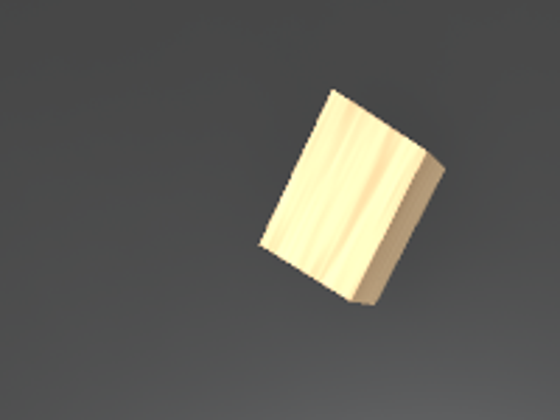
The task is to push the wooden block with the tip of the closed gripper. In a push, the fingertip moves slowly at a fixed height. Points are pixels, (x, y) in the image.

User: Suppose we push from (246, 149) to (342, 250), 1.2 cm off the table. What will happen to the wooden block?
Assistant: It slides, and turns counterclockwise by about 40° (seen from above).
